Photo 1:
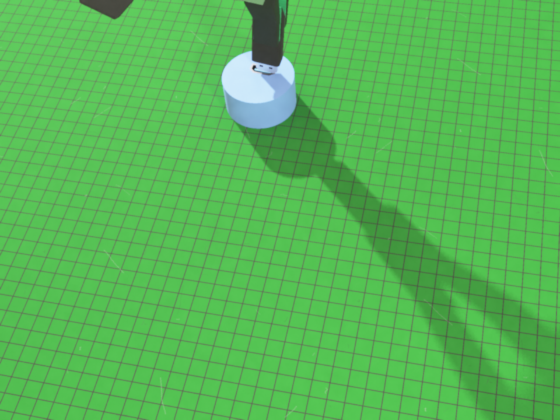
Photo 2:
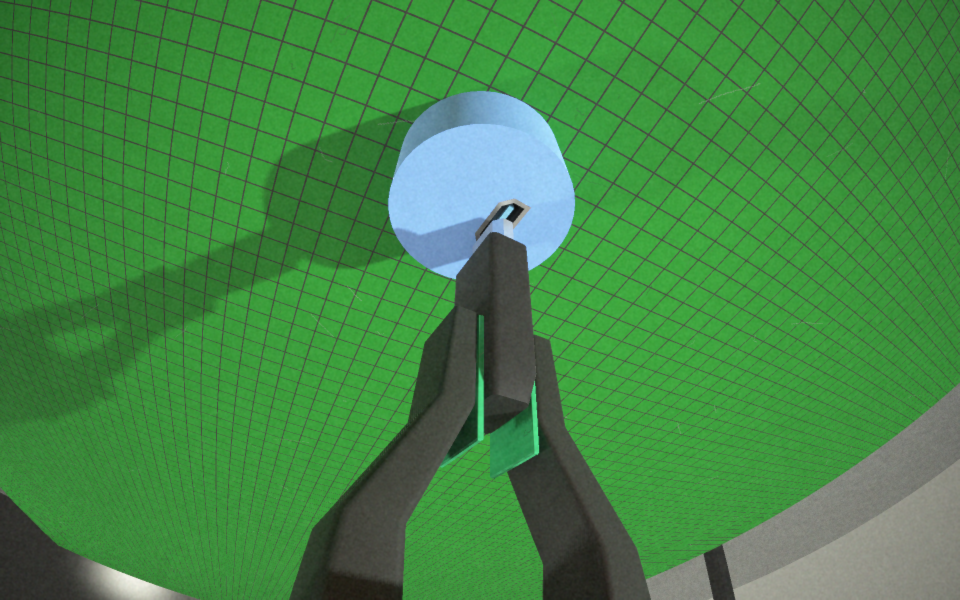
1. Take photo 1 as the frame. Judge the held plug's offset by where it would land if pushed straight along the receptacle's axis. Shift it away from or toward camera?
Away
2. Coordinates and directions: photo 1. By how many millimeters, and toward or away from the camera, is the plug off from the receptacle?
2.0 mm toward the camera.
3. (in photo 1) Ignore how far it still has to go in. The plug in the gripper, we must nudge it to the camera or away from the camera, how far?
Away from the camera, 2.0 mm.
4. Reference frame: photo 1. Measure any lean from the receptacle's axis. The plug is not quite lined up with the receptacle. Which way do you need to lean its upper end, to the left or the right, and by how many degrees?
To the left, 6°
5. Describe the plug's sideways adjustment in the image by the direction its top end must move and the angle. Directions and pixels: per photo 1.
Left, 6°
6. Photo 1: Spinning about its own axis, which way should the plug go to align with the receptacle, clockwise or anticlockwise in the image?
It should go clockwise.
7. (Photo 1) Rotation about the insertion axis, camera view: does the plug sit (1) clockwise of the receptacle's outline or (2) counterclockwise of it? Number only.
2
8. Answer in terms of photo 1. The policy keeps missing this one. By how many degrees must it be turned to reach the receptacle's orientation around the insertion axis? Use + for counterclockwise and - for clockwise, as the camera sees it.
-3°
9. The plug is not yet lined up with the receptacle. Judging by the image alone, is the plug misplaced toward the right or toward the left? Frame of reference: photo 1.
Toward the right
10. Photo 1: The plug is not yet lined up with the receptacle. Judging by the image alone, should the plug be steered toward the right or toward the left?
Toward the left
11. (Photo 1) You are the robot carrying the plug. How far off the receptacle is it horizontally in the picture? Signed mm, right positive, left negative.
+2.5 mm
